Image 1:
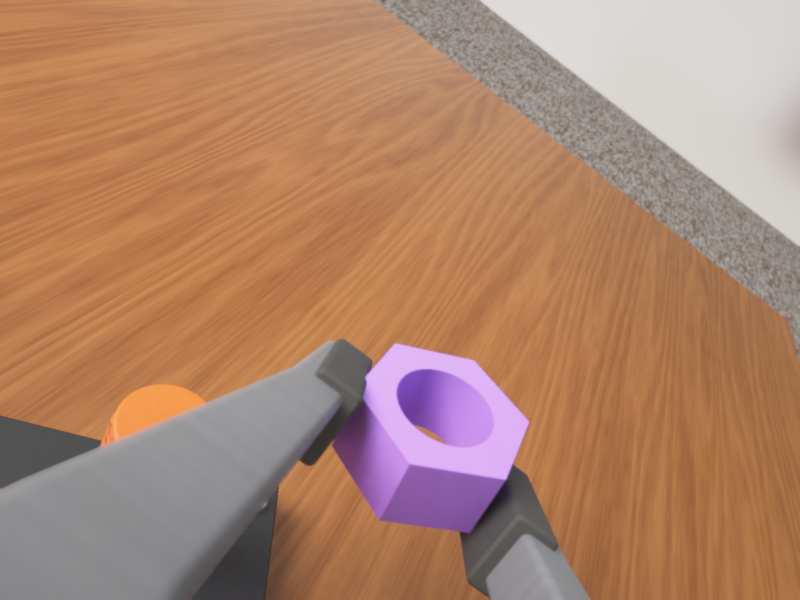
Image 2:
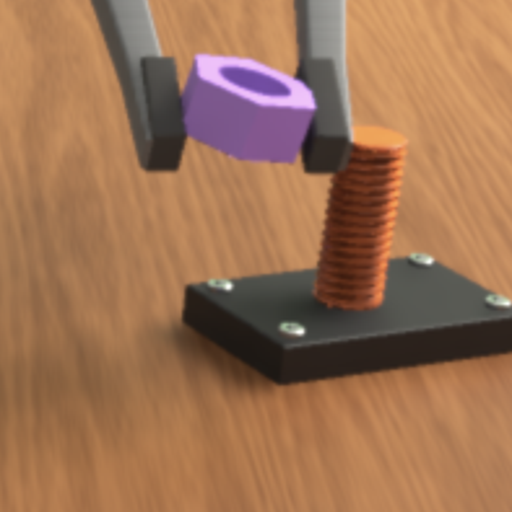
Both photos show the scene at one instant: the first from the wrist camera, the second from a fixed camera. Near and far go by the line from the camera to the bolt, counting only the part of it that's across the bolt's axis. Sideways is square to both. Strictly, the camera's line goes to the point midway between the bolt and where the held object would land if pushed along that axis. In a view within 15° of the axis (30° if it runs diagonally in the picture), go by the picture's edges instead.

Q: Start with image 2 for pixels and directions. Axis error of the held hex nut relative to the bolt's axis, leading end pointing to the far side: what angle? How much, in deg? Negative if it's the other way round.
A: 0
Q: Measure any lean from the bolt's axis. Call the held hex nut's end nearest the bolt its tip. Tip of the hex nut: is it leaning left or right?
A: Left.
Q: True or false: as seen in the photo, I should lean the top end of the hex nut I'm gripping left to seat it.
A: True
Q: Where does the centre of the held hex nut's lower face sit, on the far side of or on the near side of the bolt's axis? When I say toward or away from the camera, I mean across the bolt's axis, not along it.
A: Near side
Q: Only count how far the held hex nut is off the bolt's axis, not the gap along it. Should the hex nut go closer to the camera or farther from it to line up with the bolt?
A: Farther
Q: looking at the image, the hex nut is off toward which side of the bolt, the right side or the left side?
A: the left side
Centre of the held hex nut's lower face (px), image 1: (415, 460)
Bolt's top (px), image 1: (169, 426)
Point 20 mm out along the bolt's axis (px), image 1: (211, 344)
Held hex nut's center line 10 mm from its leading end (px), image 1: (437, 421)
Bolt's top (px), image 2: (372, 136)
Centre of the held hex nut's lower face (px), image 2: (234, 137)
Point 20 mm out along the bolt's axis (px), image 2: (384, 52)
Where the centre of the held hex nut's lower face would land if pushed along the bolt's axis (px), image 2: (231, 156)
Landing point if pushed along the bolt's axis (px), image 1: (402, 473)
